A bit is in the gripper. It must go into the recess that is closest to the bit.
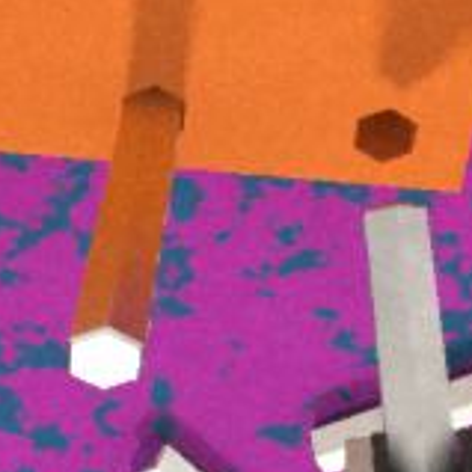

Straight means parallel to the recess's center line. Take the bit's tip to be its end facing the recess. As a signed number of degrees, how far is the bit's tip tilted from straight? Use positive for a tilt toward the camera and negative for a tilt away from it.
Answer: +34°
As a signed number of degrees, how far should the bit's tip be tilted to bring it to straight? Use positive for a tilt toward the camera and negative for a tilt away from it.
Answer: -34°
